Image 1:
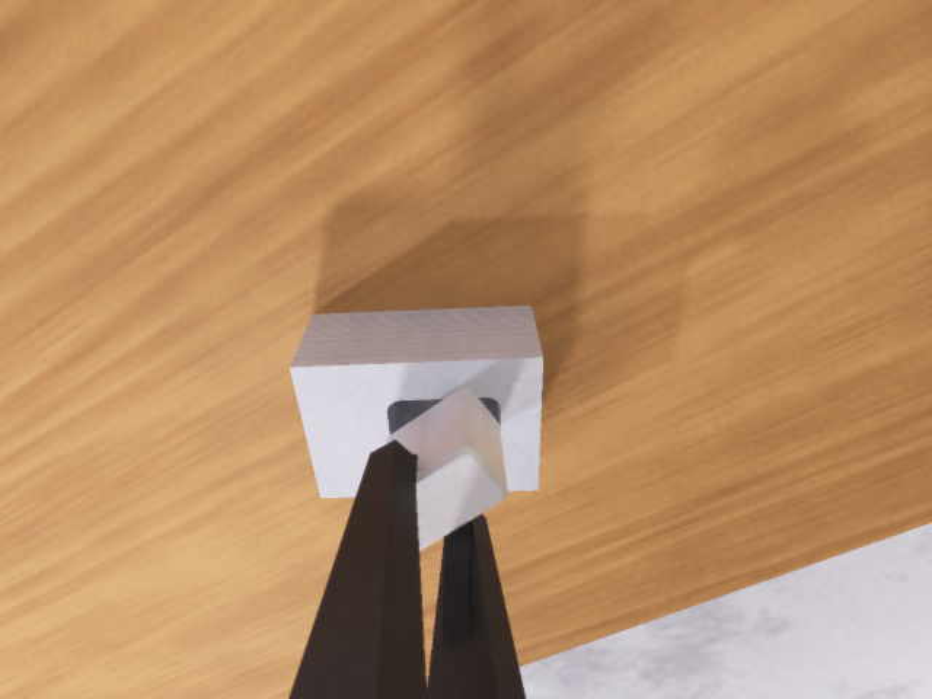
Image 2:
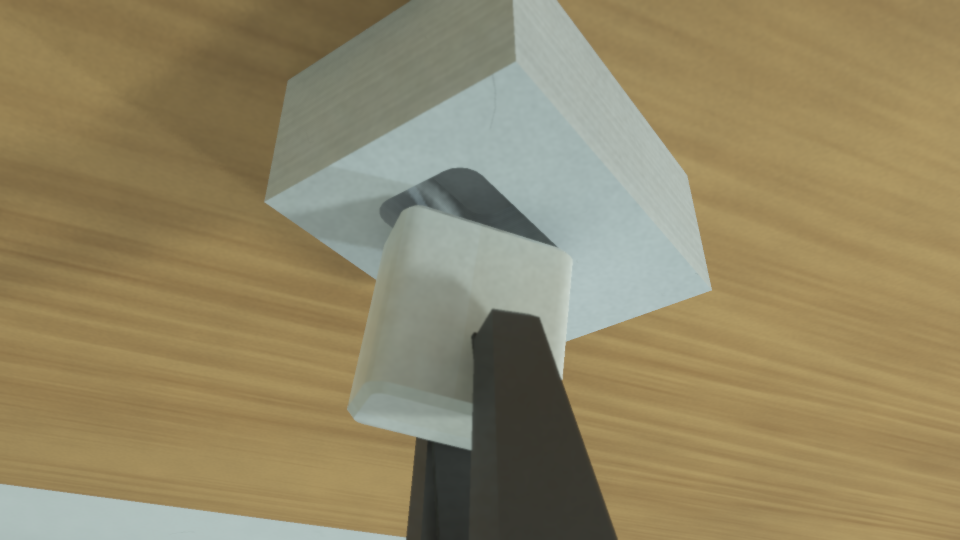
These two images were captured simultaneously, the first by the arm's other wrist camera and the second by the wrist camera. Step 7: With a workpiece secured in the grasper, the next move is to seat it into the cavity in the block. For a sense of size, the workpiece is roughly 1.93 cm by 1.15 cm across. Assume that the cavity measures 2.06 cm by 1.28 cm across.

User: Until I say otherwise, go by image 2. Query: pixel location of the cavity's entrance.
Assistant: [474, 235]

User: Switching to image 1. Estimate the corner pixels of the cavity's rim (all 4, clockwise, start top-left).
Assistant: [385, 401], [500, 396], [501, 451], [392, 455]

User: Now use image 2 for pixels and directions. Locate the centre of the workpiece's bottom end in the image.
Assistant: [477, 248]

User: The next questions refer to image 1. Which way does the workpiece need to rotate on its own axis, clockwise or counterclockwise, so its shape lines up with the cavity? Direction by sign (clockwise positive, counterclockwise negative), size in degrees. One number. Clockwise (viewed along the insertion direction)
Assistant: 34.2

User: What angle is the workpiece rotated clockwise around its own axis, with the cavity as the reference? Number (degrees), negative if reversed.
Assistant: -34.2

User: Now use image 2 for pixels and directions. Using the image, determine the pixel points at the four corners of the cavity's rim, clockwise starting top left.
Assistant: [368, 209], [465, 159], [571, 260], [481, 296]

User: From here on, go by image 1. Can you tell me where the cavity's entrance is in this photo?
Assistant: [445, 426]

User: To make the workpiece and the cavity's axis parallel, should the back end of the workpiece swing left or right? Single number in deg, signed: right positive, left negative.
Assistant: 0.7

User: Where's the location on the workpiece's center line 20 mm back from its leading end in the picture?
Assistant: [439, 501]

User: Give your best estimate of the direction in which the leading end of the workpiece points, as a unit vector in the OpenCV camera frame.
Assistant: [-0.01, -0.38, 0.92]

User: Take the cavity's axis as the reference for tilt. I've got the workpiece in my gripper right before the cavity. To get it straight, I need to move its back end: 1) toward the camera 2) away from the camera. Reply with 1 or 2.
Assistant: 2

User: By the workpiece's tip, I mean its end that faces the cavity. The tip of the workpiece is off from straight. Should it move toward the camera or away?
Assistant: toward

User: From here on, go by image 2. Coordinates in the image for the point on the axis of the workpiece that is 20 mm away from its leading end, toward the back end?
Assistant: [450, 421]

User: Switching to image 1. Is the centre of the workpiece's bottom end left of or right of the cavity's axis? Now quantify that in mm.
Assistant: left, 0.4 mm

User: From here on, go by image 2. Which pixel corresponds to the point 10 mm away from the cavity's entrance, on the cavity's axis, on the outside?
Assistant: [474, 311]

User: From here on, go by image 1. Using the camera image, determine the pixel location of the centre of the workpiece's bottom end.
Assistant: [442, 433]

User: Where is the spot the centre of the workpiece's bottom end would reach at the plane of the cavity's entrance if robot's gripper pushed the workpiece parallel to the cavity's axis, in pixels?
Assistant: [442, 427]

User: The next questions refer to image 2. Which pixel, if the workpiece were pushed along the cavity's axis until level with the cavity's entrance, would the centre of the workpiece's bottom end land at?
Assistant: [477, 237]

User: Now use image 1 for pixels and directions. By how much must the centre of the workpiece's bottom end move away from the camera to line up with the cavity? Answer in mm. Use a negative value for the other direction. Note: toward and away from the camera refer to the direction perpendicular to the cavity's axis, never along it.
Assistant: -0.2

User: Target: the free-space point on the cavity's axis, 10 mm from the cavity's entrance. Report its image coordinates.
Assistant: [444, 464]

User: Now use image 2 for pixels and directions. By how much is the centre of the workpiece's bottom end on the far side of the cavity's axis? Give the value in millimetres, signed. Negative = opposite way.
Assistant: 0.2
